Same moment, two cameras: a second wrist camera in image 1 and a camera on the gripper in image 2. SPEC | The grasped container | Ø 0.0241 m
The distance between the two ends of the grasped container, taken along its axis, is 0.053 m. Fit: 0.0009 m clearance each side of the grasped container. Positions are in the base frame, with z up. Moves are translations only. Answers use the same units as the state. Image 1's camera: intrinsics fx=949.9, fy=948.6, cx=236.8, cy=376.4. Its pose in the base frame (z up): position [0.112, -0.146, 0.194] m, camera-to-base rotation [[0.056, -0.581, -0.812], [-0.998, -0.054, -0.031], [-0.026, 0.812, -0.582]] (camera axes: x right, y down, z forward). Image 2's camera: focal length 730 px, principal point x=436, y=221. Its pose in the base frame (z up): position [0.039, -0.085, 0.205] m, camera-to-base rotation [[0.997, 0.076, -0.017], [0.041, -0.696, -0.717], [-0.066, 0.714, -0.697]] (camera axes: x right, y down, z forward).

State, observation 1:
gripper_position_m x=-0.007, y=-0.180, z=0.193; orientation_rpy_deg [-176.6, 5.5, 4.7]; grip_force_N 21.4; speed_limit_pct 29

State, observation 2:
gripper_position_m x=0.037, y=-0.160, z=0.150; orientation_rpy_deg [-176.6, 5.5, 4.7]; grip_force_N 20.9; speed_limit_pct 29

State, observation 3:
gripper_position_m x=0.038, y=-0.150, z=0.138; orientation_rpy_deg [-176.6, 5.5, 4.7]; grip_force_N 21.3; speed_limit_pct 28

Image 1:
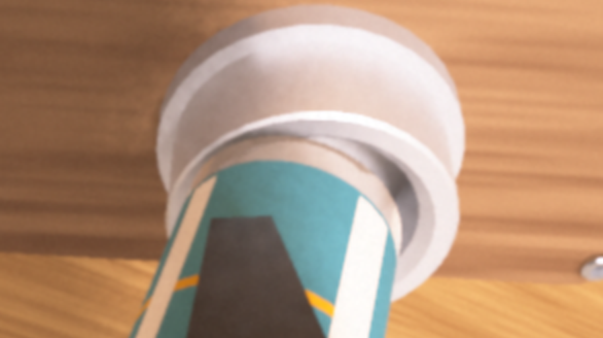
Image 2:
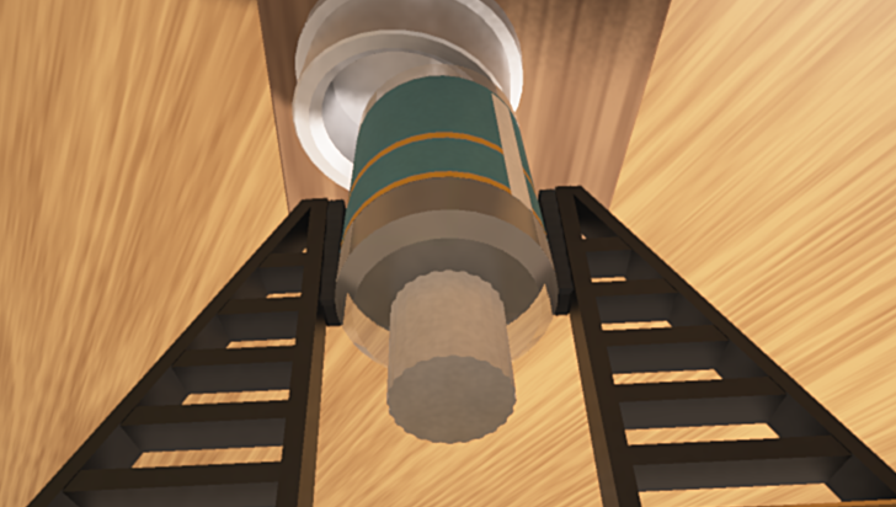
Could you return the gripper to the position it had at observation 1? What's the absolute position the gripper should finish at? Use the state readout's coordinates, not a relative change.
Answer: x=-0.007, y=-0.180, z=0.193

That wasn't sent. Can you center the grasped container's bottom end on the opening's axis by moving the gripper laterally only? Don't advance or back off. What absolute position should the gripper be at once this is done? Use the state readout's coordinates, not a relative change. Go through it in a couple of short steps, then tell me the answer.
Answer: Now at x=0.038, y=-0.150, z=0.138
Move by x=-0.006, y=-0.003, z=0.000
x: 0.038 - 0.006 = 0.032
y: -0.150 - 0.003 = -0.153
z: 0.138 + 0.000 = 0.138
So: x=0.032, y=-0.153, z=0.138

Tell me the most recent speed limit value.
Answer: 28%
